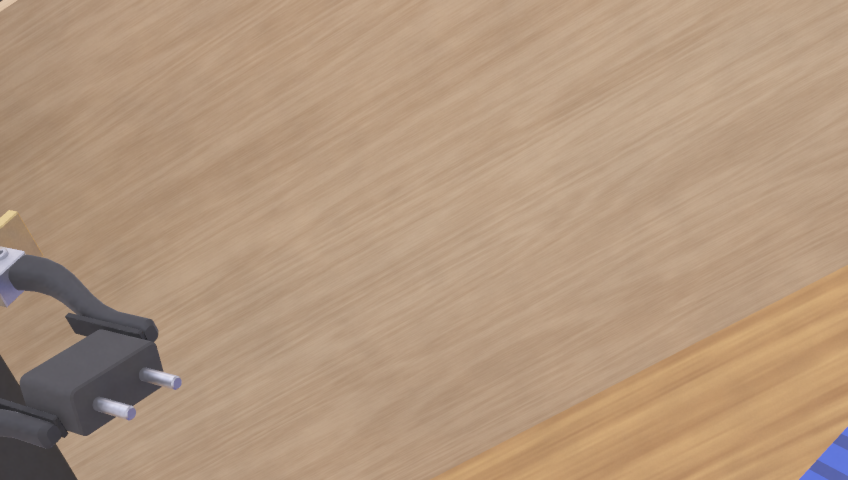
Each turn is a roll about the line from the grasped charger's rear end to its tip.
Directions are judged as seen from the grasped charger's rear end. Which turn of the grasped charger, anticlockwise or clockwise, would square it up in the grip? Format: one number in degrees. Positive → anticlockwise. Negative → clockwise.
-14.9
